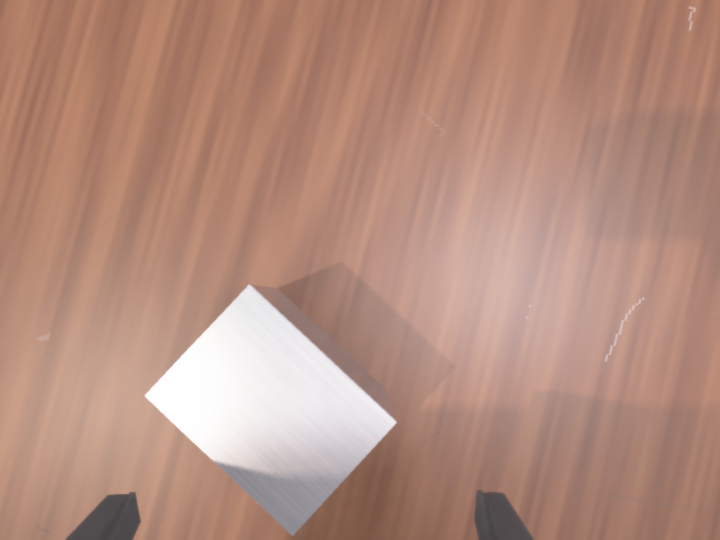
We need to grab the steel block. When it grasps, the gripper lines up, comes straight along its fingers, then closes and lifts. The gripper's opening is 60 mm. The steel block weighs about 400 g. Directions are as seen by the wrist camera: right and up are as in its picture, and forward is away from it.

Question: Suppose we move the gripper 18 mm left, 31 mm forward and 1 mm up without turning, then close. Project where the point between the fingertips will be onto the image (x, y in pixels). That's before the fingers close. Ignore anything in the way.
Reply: (239, 448)

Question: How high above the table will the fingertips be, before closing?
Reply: 23 mm

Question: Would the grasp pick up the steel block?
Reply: No

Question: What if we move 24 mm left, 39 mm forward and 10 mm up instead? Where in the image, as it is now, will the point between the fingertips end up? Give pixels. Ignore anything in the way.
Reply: (222, 401)

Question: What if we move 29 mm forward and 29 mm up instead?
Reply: (318, 329)
